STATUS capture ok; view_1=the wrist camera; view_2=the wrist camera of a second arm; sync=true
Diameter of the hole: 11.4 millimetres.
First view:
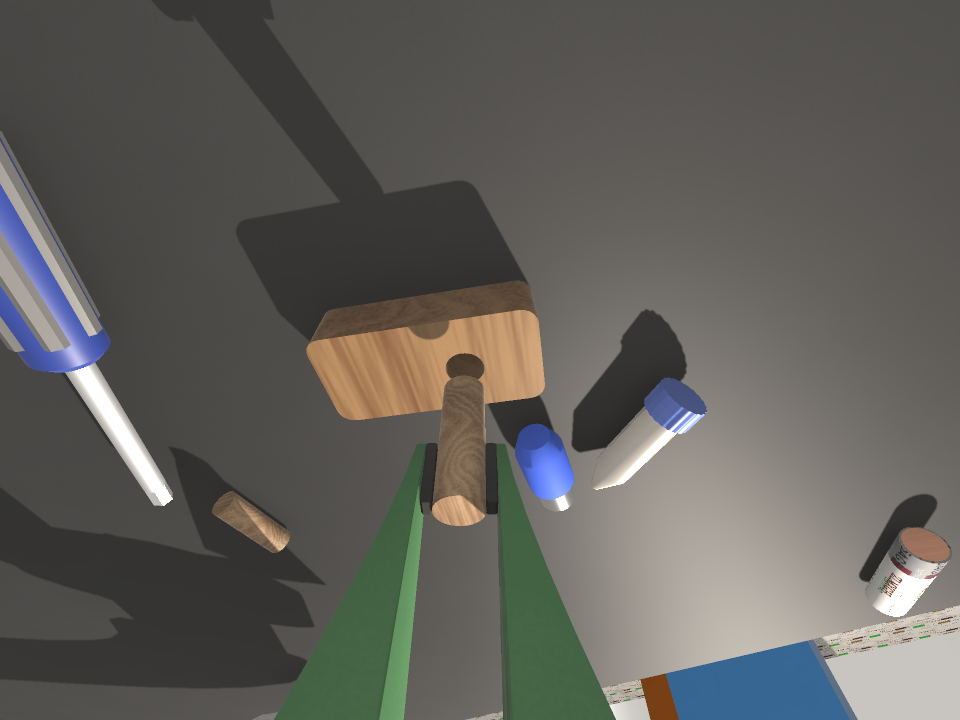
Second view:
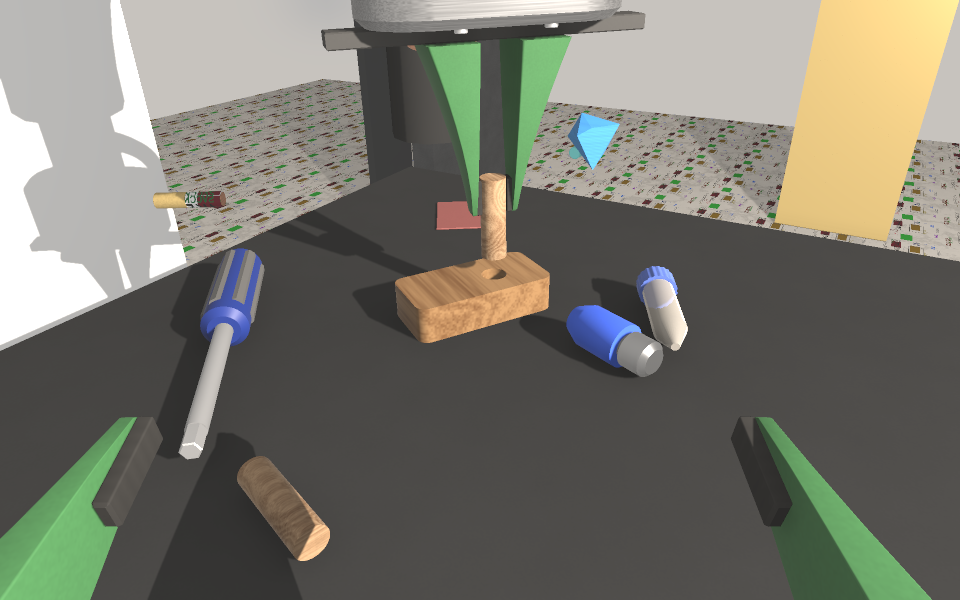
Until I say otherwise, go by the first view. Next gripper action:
It's lined up and straight, so guide it straight in.

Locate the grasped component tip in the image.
(464, 391)

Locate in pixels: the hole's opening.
(464, 368)

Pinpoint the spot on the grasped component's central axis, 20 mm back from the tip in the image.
(461, 448)

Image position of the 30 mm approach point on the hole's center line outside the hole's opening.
(462, 449)

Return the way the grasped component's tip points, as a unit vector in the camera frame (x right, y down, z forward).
[0.00, -0.62, 0.79]

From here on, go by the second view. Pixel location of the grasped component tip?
(493, 255)

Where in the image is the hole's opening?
(493, 274)

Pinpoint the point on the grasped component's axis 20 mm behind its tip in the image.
(493, 213)

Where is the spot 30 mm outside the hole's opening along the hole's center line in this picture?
(493, 212)

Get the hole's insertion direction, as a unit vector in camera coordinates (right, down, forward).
[0.02, 0.88, 0.47]

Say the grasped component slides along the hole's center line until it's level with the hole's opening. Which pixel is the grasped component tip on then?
(494, 274)

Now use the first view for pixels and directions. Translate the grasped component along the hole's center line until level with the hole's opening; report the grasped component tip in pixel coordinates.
(465, 368)

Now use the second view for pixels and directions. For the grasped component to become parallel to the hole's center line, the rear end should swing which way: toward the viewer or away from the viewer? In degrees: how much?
0 degrees
